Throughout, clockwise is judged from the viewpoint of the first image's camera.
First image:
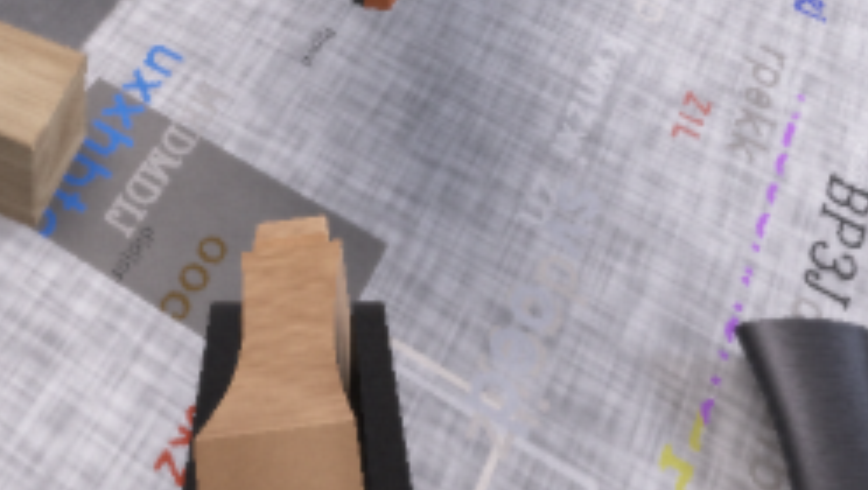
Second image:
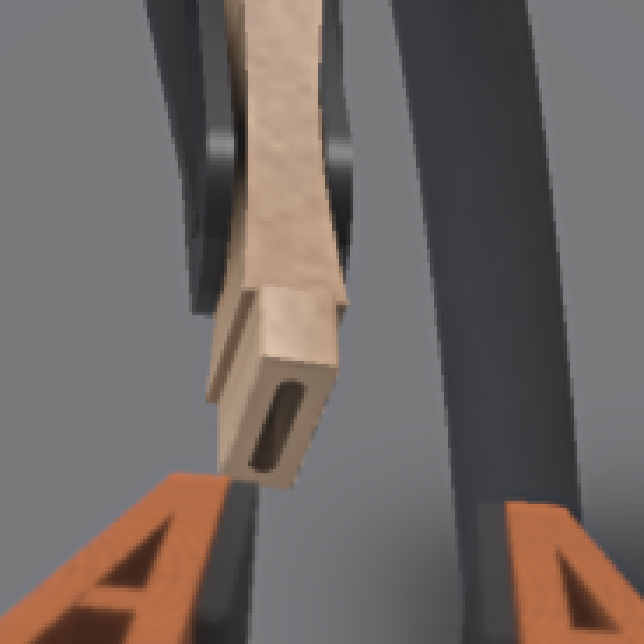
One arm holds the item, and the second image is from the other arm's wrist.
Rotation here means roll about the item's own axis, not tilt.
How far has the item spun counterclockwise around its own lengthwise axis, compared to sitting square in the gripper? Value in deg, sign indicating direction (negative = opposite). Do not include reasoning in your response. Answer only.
+7
